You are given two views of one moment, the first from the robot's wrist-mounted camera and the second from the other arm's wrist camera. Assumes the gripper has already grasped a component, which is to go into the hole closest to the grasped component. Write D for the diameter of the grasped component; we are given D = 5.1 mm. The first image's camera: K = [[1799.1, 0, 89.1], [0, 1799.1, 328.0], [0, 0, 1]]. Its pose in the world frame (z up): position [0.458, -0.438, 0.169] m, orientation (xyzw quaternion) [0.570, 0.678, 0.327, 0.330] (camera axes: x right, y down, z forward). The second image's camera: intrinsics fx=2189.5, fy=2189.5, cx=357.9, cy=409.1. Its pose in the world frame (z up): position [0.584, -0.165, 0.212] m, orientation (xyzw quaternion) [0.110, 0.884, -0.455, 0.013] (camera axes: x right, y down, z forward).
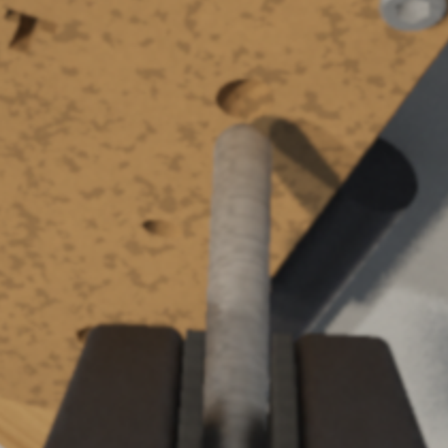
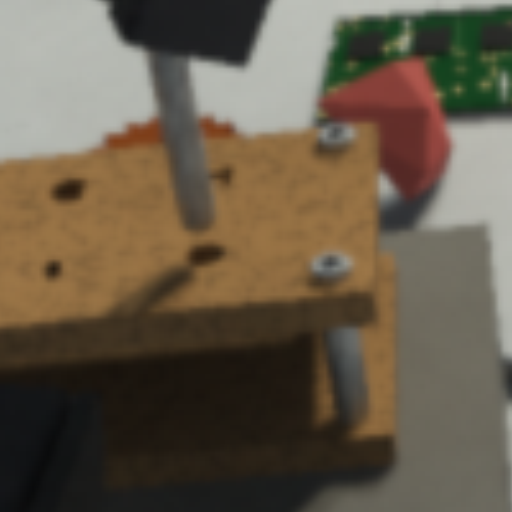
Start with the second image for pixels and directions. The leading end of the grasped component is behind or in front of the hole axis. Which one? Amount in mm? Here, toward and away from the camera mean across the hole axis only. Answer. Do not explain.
0.1 mm behind
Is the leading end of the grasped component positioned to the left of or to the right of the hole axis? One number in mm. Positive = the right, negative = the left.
0.0
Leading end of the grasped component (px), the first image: (243, 130)
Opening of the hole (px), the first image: (245, 99)
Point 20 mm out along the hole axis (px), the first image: (239, 278)
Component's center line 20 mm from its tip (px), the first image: (237, 315)
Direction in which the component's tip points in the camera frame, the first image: [0.07, -0.82, 0.57]
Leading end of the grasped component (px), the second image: (200, 230)
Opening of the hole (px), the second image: (205, 254)
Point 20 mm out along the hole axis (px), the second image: (179, 122)
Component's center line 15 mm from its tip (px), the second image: (181, 130)
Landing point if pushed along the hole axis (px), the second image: (205, 254)
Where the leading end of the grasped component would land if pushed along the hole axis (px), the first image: (244, 98)
